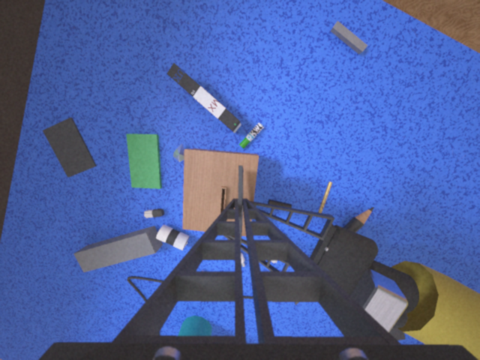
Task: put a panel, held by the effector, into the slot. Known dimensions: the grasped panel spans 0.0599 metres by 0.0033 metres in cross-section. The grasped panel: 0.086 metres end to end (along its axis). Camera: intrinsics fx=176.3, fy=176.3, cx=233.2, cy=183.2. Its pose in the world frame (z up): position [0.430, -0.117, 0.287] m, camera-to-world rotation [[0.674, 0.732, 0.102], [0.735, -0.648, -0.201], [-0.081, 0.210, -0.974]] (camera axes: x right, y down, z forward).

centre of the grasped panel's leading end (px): [241, 193]
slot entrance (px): [222, 210]
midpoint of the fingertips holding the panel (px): [240, 201]

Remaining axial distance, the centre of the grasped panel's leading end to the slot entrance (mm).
Unclear from this far: probably 0 to 14 mm. A closer look would settle it.
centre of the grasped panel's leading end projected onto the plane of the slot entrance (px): [242, 192]
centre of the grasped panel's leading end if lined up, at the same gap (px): [221, 212]

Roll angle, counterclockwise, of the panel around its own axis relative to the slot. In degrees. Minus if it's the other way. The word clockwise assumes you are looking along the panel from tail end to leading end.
4.8

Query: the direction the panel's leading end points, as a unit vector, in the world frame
[0.12, -0.13, -0.98]

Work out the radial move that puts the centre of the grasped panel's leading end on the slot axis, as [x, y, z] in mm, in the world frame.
[0.8, -37.3, 0.0]

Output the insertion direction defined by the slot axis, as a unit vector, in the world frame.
[0.00, 0.00, -1.00]

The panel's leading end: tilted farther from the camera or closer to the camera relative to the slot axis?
farther

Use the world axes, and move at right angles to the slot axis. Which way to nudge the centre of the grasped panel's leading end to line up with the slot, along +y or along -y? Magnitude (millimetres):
37 mm -y

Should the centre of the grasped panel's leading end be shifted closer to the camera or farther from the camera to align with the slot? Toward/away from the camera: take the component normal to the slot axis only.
farther

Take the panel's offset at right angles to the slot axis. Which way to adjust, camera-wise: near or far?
Far.
